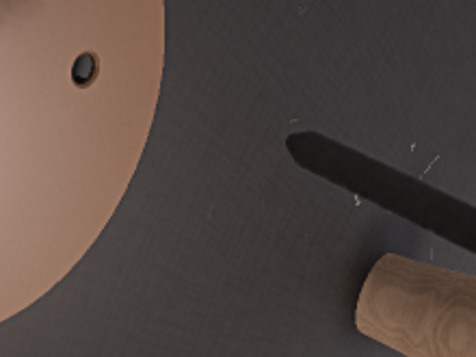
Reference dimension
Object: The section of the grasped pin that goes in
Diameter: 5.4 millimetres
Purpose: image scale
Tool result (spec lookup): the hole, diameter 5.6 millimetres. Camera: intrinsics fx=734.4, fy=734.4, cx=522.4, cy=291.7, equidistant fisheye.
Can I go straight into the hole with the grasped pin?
No. Swing the grasped pin's rear end 6.2° up in the image, pivoting on its leading end. Move the grasped pin 0.9 mm up in the image. Then slide it straight in.
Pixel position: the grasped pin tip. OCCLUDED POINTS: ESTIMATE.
x=289, y=140
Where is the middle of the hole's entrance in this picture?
x=85, y=69
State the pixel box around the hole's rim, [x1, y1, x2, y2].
[73, 53, 97, 85]
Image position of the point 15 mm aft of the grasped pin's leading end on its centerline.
x=375, y=181
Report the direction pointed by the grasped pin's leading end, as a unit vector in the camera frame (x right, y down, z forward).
[-0.88, -0.44, 0.19]
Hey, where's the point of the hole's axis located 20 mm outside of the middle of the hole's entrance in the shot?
x=163, y=93
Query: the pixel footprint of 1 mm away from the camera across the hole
4.1
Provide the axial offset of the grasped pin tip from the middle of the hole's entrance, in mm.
45.4 mm
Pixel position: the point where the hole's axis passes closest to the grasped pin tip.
x=291, y=133
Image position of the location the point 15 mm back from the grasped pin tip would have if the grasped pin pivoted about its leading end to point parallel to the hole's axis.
x=380, y=170
